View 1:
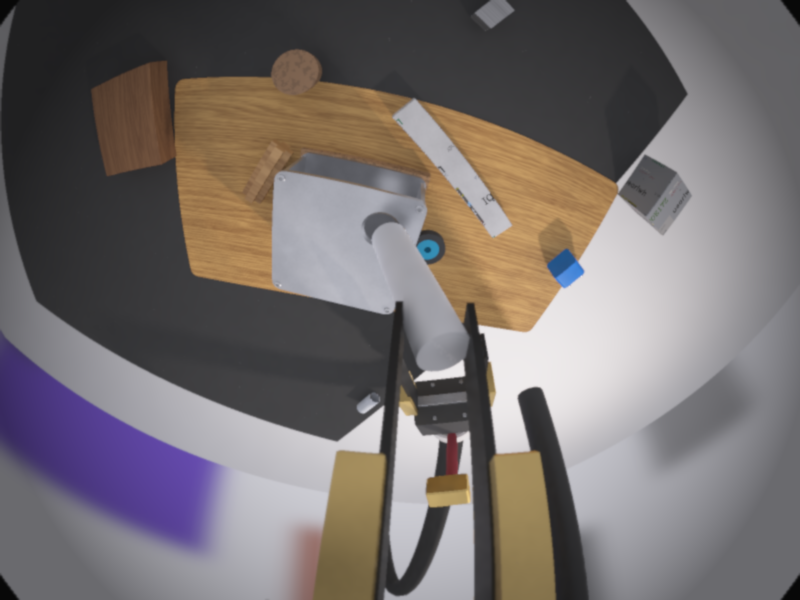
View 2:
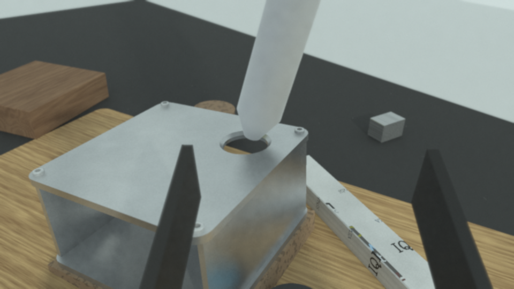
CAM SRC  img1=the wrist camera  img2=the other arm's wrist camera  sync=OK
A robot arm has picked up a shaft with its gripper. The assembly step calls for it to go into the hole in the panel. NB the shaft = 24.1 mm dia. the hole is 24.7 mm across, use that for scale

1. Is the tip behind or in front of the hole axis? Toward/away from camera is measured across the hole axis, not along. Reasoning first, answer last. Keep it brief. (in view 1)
View 1: tip at [385, 229], hole at [380, 230]
View 2: tip at [252, 135], hole at [245, 141]
Let g be the gap along the axis, d the offset away from view 1's camera, and s the offset to the right in view 1
s ≈ 2.8 mm
In view 1 it looks -1.1 mm out along the axis: 0.47 g + 0.88 d - 0.01 s = -1.1
In view 2 it looks 3.0 mm out along the axis: 0.89 g - 0.39 d - 0.24 s = 3.0
Solving: g = 2.9 mm, d = -2.8 mm
=> in front

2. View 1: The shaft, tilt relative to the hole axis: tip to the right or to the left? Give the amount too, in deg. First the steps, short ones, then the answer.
Tip at [385, 229]
50 mm back along its center line: [403, 267]
If it were straight, that would be at [376, 270]
The difference has a component of 26.4 px to the right
At about 1.78 px/mm, that's 26.4 / 1.78 = 14.8 mm
Its back end leans asin(14.8 / 50) = 17° that way, so its tip points to the left
=> left, 17°
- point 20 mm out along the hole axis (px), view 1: [377, 244]
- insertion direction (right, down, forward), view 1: [0.06, -0.65, 0.76]
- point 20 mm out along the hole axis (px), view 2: [243, 108]
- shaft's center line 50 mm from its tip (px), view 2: [278, 50]
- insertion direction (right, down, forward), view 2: [0.04, 0.89, 0.46]
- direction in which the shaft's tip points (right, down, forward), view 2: [-0.26, 0.82, 0.51]
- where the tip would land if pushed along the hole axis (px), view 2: [252, 140]
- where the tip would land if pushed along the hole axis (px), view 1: [385, 227]
